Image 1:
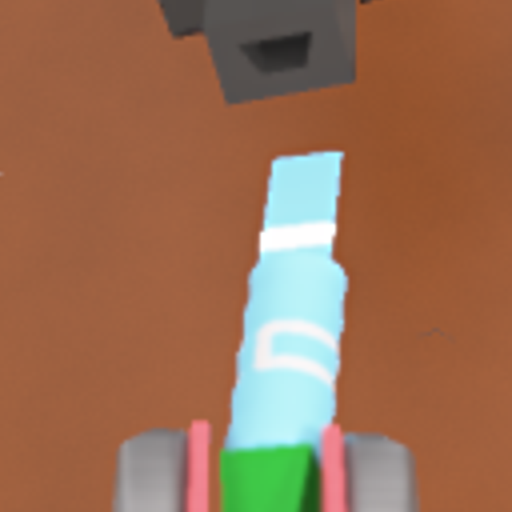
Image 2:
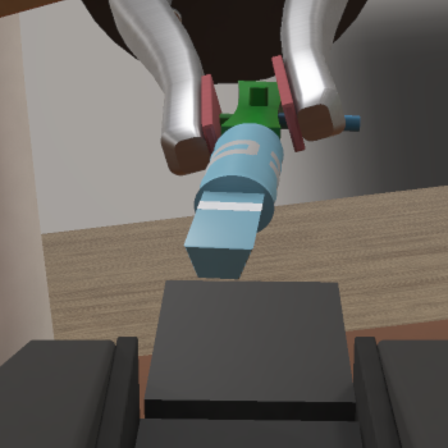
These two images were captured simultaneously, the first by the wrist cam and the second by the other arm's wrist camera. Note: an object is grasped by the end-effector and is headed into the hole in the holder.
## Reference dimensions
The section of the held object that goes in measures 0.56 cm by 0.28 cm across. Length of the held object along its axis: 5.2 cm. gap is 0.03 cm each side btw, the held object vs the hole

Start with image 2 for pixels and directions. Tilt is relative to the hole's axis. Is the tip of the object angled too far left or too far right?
Too far left
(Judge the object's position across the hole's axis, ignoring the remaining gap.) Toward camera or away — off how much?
1.7 mm away from the camera.
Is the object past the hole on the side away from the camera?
Yes
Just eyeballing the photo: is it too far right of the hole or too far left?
It's too far left.
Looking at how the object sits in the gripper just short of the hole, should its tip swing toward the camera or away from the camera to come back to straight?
Its tip should swing 2° away from the camera.
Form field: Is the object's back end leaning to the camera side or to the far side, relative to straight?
The back end leans 2° to the far side.
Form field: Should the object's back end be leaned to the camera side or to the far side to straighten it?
The back end should be leaned 2° to the camera side.
